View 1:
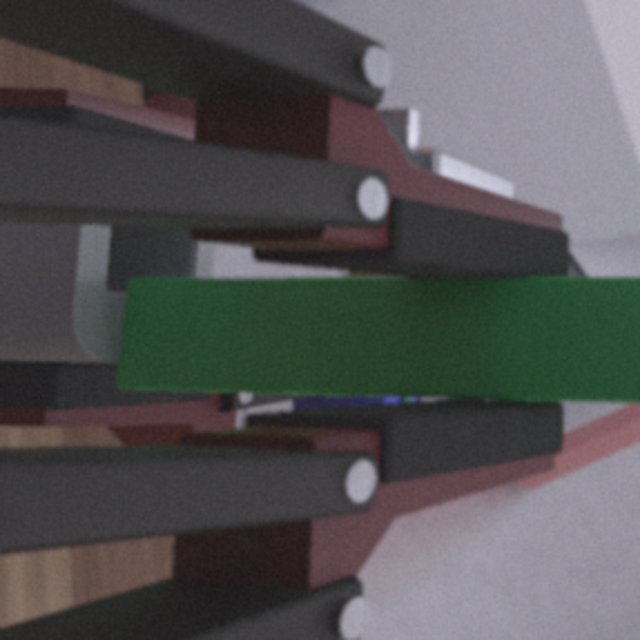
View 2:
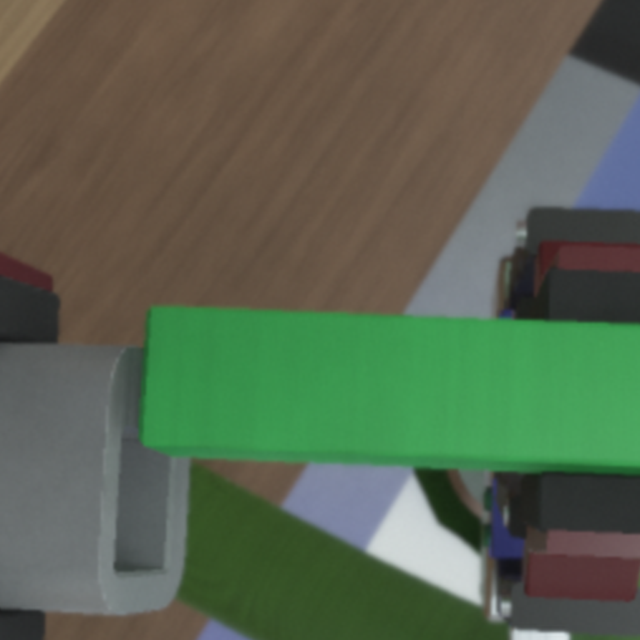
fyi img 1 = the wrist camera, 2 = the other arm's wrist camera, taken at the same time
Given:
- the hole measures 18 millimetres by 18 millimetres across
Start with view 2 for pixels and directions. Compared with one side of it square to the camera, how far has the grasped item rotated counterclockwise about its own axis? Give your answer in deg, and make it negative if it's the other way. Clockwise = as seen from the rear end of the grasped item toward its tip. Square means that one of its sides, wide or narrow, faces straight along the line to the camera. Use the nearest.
-8
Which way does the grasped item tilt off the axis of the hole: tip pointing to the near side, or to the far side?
near side
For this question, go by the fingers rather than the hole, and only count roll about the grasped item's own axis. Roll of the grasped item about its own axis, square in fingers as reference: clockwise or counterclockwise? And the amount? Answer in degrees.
4° clockwise
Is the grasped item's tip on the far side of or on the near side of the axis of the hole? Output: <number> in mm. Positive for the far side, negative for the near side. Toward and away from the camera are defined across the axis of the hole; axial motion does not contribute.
-1.3
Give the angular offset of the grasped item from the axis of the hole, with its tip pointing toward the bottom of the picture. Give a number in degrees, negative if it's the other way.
-1
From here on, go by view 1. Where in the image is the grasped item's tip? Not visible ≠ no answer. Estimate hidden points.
[166, 336]
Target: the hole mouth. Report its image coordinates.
[156, 240]
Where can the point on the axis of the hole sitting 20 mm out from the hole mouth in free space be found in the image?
[271, 241]
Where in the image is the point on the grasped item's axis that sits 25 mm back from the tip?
[294, 338]
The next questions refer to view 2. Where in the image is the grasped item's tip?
[157, 384]
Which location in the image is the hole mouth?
[147, 503]
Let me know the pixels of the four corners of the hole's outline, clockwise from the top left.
[123, 430], [175, 441], [168, 569], [115, 573]
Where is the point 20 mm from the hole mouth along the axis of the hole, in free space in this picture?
[292, 509]
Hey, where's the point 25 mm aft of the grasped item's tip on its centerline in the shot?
[345, 392]
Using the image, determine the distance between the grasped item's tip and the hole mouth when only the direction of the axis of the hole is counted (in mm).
1.4
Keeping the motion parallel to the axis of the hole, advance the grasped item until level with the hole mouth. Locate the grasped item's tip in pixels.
[147, 384]
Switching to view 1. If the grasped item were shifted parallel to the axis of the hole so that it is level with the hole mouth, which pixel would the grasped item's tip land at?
[158, 336]
